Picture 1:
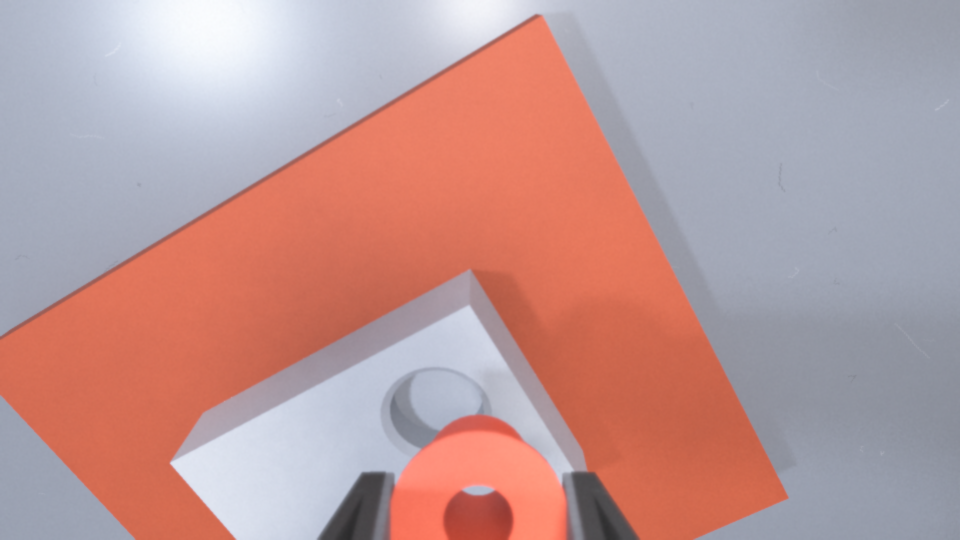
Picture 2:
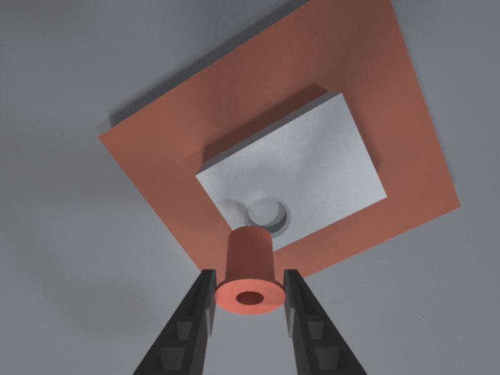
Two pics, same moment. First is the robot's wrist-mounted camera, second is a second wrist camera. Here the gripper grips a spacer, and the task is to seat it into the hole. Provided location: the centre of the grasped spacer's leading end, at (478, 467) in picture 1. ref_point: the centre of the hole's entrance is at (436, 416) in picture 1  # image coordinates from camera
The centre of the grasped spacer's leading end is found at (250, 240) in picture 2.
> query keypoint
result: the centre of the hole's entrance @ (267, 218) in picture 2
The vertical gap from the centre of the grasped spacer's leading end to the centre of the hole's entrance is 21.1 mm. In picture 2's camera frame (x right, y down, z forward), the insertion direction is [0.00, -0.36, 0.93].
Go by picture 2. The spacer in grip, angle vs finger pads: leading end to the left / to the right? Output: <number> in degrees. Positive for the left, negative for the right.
0

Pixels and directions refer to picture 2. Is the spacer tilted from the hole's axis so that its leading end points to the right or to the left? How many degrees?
right, 1°

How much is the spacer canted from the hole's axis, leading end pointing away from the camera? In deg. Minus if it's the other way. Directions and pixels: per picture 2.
-20

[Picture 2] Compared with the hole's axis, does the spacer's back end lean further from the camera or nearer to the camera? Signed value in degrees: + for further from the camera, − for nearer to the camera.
20

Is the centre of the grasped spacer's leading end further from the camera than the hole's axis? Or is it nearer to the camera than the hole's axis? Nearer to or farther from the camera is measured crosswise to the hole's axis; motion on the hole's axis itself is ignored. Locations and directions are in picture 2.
further

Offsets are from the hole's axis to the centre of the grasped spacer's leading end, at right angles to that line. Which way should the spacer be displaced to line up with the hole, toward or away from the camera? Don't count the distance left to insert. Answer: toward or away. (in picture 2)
toward

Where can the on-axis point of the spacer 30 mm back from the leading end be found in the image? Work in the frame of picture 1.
(478, 520)

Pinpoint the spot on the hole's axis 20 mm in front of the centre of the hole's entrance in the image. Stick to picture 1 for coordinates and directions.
(431, 468)

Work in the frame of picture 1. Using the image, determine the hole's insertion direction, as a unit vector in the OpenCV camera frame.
[0.00, -0.36, 0.93]

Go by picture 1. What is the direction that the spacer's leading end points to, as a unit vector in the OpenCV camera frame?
[0.00, -0.01, 1.00]

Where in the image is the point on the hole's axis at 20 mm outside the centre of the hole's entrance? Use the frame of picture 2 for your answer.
(269, 236)

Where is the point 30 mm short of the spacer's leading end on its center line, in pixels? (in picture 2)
(250, 297)

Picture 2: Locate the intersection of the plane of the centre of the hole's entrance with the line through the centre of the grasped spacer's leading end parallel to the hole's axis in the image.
(250, 220)

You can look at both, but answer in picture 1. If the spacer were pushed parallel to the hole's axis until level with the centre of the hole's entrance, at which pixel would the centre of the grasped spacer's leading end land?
(478, 411)

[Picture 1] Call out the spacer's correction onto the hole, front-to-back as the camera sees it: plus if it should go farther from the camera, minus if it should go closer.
+1.8 mm

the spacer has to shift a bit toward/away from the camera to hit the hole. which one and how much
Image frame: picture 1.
away, 1.8 mm
